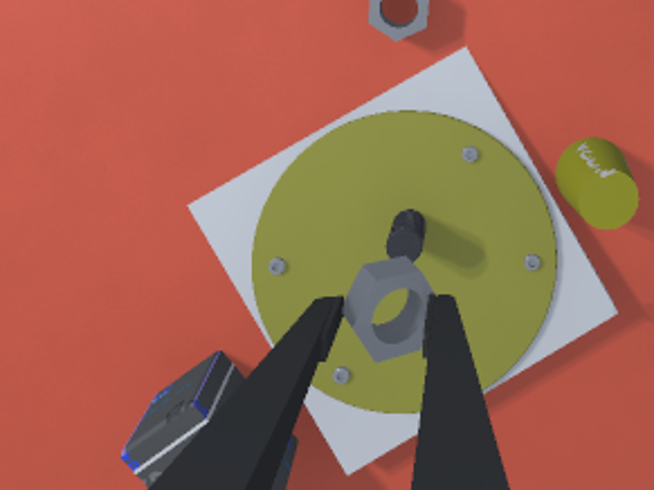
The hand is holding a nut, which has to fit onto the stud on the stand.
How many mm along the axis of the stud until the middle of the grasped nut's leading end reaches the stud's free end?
40.0 mm
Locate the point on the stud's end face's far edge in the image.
(399, 264)
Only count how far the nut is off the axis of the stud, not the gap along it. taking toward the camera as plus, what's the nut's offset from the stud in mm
+4.8 mm
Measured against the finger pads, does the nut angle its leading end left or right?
Left
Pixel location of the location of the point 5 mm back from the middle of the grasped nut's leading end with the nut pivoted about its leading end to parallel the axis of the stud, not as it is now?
(380, 309)
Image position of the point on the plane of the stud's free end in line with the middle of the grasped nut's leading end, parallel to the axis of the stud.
(403, 228)
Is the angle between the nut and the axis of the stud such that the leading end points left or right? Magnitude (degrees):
26 degrees left
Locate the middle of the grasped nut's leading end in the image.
(383, 297)
